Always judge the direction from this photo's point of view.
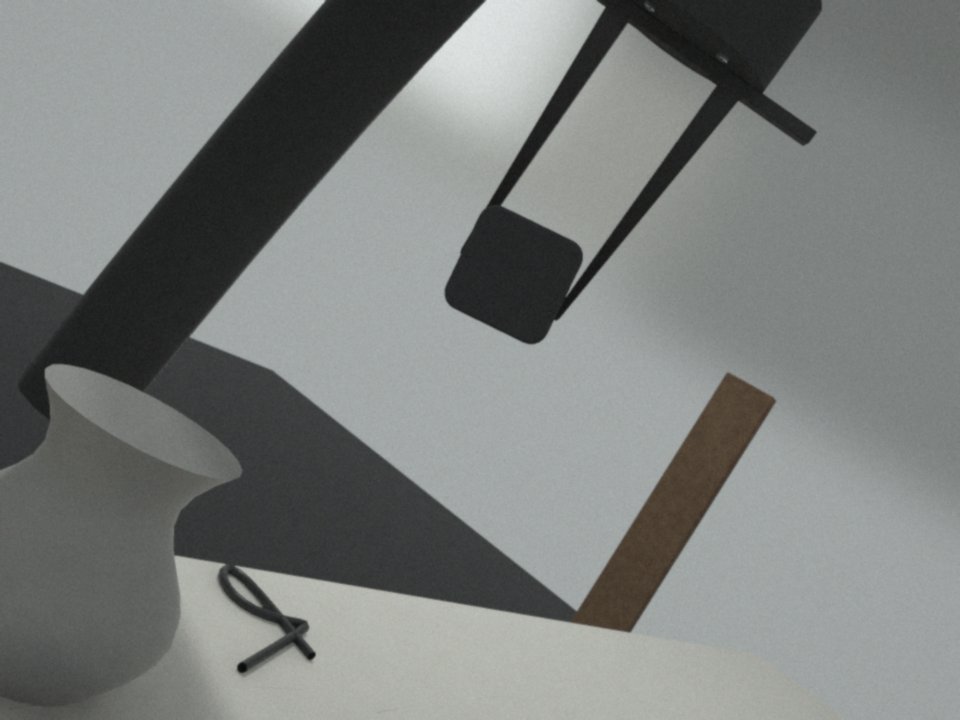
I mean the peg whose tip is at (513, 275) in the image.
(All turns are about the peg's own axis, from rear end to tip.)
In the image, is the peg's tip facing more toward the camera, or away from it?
Toward

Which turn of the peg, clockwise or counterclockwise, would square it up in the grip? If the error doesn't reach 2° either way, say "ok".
Clockwise
